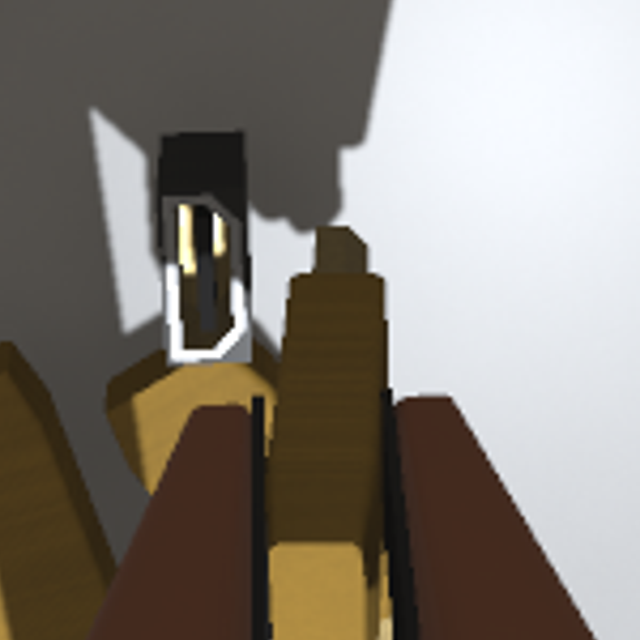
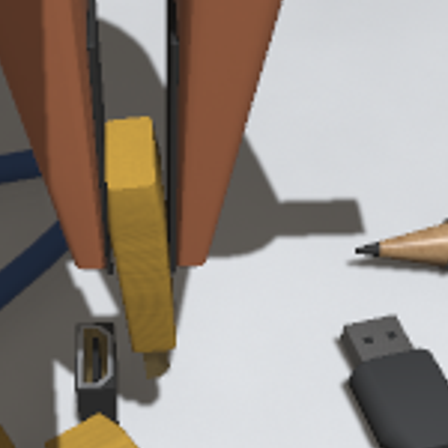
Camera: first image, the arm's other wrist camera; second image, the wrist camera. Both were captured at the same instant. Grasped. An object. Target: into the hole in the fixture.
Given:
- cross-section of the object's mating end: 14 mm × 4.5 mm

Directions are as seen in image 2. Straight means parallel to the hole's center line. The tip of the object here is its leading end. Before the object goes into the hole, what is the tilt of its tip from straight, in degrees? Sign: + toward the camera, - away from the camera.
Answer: -6°
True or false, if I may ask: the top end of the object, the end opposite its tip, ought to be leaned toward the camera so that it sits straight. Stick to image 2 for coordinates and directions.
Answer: False
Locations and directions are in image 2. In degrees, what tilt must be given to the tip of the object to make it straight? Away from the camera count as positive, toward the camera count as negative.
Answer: -6°
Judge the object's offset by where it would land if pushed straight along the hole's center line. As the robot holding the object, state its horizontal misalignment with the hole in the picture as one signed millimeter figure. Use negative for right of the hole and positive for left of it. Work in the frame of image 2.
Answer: -12.3 mm
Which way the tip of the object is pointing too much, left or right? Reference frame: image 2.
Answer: It points too much to the right.
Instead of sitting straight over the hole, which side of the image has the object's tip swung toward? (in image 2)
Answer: Right
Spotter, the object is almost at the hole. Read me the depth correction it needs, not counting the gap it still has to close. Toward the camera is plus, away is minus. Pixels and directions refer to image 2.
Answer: -1.3 mm
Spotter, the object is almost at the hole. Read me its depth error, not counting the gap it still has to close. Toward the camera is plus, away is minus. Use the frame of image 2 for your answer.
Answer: +1.3 mm
